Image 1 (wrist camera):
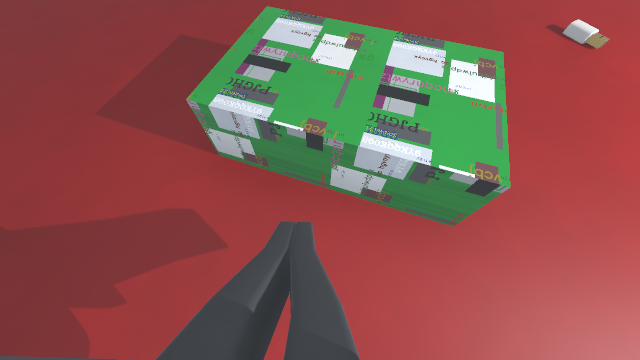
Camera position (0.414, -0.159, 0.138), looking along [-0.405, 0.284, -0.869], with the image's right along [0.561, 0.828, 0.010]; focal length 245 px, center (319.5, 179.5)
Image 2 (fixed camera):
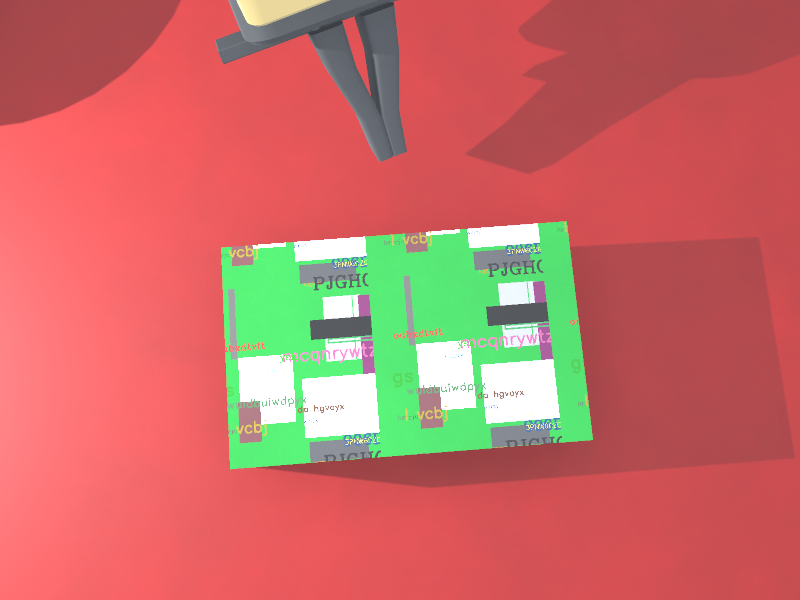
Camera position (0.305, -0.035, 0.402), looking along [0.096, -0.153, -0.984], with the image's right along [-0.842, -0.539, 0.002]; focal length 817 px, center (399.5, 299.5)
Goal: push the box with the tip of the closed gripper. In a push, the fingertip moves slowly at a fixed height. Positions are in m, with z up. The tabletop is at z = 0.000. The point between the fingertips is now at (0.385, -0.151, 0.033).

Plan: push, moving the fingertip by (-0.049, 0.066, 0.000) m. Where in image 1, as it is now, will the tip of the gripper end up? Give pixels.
(348, 110)

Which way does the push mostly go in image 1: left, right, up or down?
up

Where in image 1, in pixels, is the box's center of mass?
(352, 107)

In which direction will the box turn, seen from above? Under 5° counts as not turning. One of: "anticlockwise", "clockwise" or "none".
none
